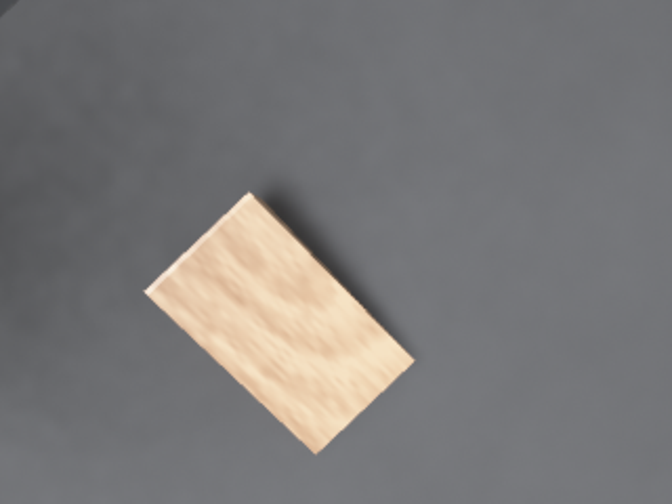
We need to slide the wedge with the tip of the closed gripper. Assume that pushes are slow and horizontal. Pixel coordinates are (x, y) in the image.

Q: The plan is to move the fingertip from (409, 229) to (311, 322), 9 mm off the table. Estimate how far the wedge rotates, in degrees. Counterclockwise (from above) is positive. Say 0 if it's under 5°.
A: -27
